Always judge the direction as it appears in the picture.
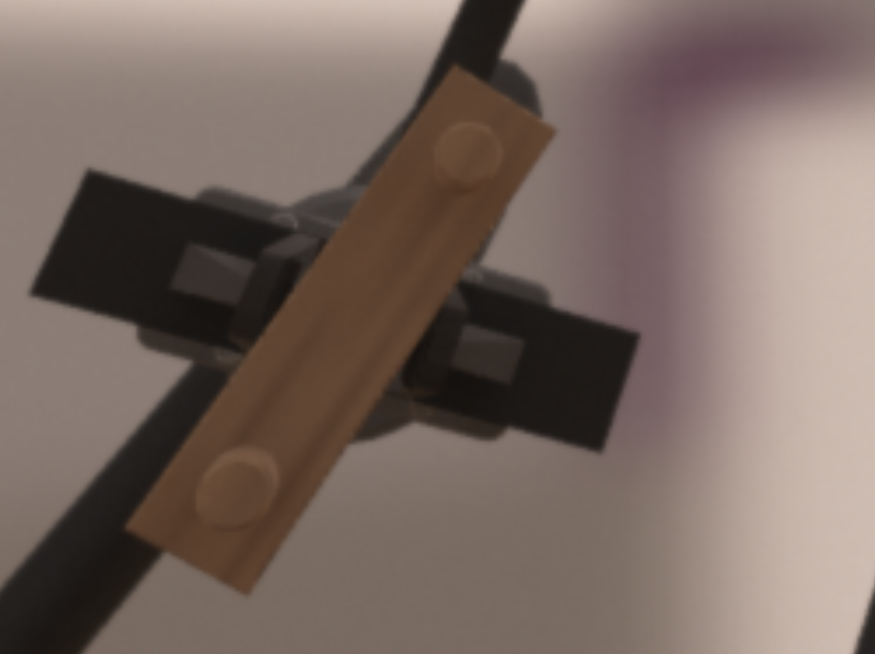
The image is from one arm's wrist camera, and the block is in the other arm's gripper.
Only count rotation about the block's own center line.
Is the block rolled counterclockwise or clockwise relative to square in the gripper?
clockwise
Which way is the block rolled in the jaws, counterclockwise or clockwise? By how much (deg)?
13.9 degrees clockwise
